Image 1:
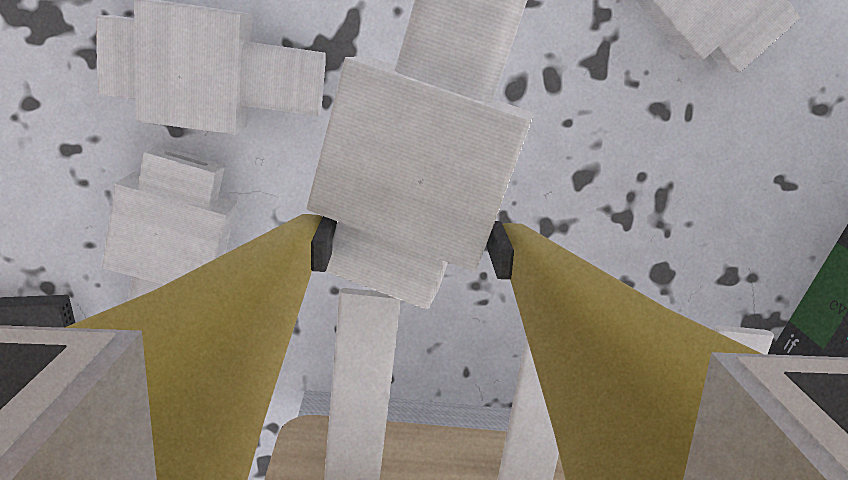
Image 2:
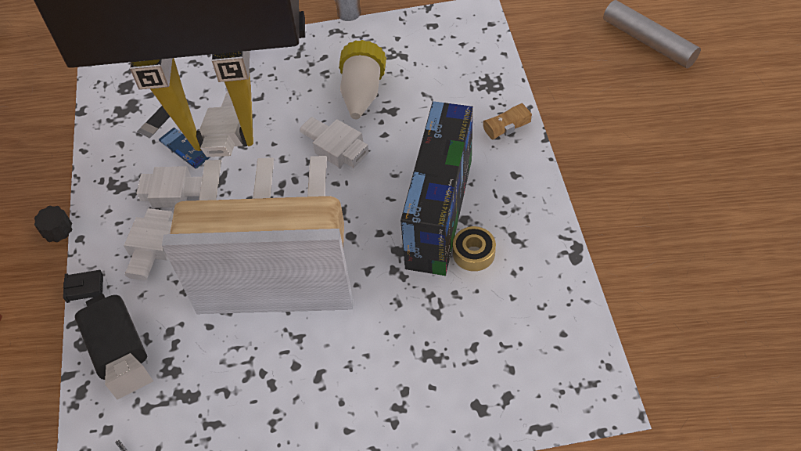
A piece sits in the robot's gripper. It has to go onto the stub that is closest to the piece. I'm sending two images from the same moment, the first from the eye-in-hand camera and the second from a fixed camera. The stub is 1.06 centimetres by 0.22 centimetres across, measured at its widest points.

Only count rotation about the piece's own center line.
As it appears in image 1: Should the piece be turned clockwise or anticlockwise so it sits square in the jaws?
anticlockwise
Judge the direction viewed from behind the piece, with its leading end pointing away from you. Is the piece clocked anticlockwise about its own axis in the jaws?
no
